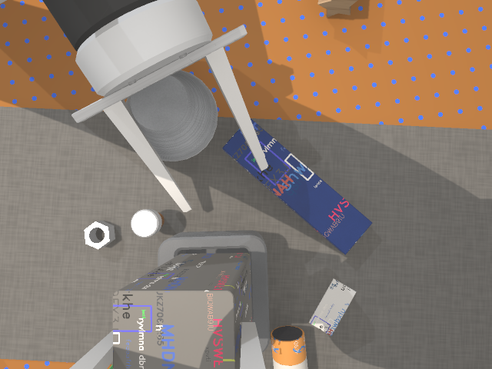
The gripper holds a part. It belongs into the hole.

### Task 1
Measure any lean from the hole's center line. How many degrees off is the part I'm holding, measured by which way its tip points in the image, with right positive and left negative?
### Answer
5°
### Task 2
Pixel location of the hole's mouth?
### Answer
(213, 285)
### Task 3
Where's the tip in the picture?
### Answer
(214, 290)
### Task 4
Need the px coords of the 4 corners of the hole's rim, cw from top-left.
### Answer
(176, 250), (248, 248), (250, 321), (178, 323)
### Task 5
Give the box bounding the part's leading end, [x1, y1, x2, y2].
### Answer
[177, 252, 252, 329]
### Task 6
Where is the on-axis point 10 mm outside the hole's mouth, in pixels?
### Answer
(211, 290)
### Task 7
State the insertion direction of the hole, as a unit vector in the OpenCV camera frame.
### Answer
[0.00, 0.04, 1.00]
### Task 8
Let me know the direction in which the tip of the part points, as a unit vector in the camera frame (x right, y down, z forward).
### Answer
[0.10, 0.05, 0.99]
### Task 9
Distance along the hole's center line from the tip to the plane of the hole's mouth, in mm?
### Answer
8.8 mm
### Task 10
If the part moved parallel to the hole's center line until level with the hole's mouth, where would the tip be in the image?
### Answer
(215, 286)
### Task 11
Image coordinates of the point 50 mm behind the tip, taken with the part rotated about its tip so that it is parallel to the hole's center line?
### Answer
(203, 323)
